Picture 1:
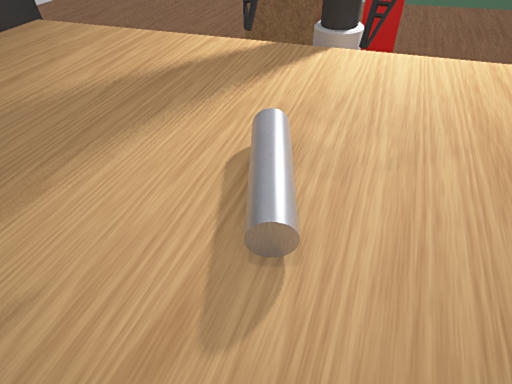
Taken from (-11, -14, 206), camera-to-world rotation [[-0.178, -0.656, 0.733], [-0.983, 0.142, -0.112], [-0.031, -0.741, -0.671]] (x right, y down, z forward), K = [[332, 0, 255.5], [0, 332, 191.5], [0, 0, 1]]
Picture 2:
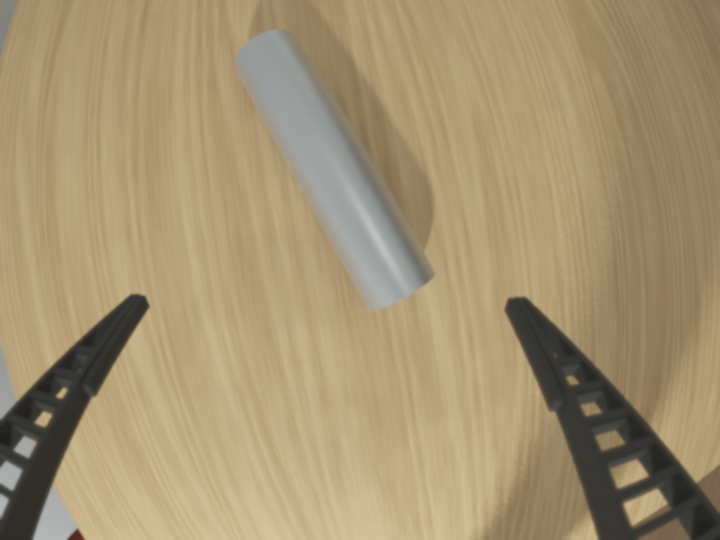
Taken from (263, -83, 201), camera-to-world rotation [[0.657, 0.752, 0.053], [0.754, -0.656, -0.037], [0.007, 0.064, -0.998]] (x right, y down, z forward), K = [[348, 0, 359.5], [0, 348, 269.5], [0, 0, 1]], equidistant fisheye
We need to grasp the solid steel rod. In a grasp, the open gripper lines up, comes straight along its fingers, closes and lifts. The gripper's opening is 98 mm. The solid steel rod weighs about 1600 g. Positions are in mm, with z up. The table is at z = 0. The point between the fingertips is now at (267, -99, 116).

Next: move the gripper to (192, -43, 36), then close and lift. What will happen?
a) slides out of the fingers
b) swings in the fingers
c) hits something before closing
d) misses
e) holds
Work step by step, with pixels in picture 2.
Open fingertips: (233, 98) and (421, 94)
Their height above the table: 36 mm
Way in: clear.
The fingers overlap it by 6 mm from their tips.
They meet a corner or a slope.
That's too steep for friction to hold.
Answer: a

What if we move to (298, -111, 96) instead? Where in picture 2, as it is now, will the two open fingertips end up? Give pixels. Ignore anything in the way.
(217, 382) and (506, 381)

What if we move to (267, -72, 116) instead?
(209, 234) and (569, 238)

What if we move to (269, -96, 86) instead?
(203, 288) and (481, 289)

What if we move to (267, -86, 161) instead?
(49, 285) and (666, 287)

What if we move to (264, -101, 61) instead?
(213, 279) and (445, 280)

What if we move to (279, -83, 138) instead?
(167, 310) and (620, 306)

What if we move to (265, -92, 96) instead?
(189, 273) and (493, 274)

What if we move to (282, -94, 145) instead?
(132, 363) and (614, 359)
